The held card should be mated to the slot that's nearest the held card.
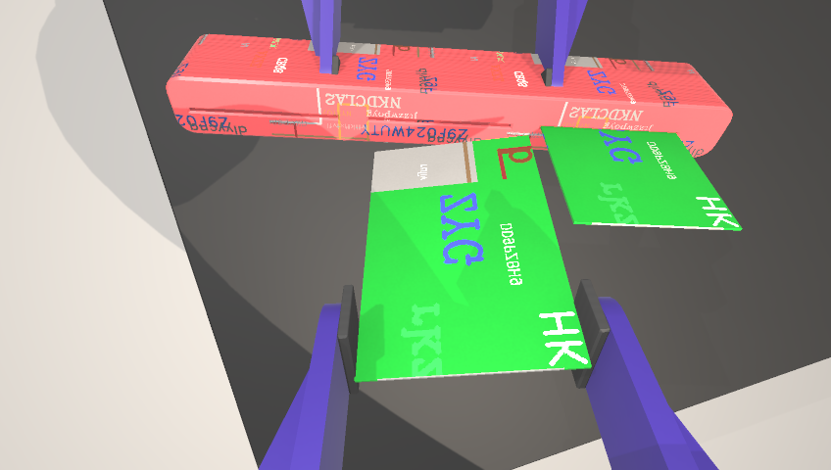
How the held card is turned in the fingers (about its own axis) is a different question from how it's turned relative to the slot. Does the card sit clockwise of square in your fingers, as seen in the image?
No
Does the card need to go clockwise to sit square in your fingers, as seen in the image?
Yes
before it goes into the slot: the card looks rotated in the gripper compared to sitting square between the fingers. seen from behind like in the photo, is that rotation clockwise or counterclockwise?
counterclockwise
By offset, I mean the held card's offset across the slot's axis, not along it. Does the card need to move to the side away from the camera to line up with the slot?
Yes
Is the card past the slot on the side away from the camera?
No
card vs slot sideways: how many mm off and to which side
2.9 mm, right
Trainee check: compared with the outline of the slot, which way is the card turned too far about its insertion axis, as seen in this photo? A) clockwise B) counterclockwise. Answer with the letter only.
B
